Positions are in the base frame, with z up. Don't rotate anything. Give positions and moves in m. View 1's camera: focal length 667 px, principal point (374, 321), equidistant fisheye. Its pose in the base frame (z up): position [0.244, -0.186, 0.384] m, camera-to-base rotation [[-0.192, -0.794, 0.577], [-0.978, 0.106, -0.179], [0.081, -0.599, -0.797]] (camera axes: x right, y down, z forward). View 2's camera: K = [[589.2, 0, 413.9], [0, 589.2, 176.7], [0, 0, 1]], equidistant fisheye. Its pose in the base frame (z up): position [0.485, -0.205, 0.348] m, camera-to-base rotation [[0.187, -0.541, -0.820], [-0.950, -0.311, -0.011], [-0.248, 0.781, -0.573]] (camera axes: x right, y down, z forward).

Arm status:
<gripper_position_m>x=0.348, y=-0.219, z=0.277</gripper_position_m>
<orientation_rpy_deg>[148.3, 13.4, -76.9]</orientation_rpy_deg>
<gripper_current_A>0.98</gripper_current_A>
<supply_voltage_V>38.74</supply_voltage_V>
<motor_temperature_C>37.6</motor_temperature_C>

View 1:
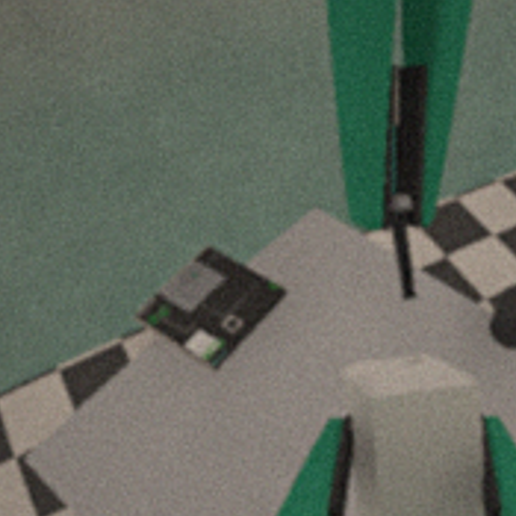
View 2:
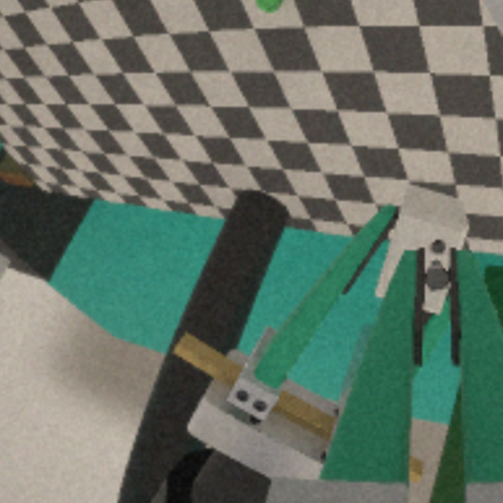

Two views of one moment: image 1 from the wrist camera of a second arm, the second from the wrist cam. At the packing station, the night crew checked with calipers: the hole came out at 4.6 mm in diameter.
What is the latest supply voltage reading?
38.74 V
